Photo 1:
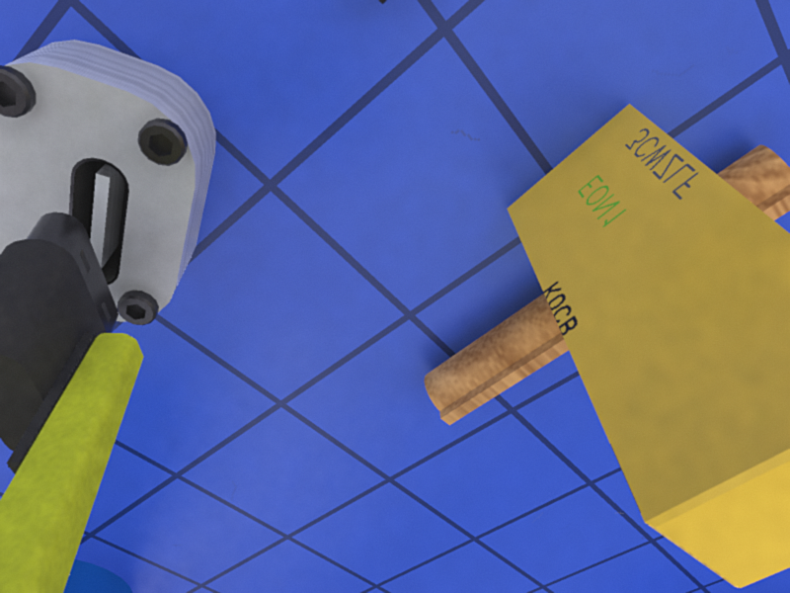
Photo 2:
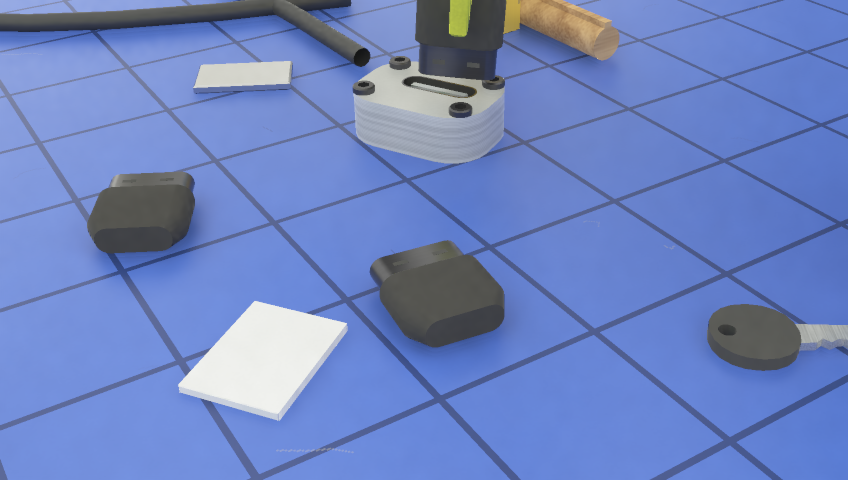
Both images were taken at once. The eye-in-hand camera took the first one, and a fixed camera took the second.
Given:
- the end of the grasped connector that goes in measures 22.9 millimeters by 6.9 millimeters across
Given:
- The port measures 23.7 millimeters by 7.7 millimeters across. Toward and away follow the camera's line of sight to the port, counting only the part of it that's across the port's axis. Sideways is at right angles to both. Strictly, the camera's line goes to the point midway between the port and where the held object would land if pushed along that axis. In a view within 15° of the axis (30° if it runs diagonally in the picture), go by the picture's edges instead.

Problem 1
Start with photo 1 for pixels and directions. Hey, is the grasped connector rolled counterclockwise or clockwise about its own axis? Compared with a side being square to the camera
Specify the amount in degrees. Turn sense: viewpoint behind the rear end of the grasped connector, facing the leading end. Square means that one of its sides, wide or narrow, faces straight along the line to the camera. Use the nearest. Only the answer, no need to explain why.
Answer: Counterclockwise, 35.9 degrees
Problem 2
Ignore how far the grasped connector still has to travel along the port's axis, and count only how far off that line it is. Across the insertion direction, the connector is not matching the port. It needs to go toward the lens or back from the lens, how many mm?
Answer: Toward the lens, 6 mm.
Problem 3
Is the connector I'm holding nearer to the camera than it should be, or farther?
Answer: It's farther than it should be.
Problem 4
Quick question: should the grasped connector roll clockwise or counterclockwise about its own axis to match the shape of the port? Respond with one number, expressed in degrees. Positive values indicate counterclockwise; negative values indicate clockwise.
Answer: -20.9
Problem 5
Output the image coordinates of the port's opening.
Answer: [96, 226]
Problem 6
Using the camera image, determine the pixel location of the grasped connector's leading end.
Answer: [80, 272]
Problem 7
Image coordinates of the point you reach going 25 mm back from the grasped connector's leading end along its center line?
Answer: [25, 387]
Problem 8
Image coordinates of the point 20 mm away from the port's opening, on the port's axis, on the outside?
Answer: [39, 297]
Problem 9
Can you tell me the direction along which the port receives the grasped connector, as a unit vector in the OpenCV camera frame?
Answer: [-0.04, -0.58, 0.81]
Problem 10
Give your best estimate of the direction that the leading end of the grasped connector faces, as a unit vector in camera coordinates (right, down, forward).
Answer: [-0.14, -0.62, 0.77]
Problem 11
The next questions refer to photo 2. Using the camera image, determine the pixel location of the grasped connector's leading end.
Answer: [456, 74]
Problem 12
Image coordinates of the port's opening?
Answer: [438, 86]
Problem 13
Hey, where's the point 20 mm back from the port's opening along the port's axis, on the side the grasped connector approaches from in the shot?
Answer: [438, 23]
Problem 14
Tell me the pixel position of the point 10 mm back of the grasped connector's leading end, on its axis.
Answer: [458, 41]
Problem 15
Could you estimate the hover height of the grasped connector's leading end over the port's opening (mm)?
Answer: 5 mm
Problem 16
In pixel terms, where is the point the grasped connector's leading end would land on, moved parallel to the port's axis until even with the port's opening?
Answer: [456, 90]
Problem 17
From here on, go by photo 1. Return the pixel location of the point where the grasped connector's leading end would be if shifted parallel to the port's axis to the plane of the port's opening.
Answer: [93, 255]
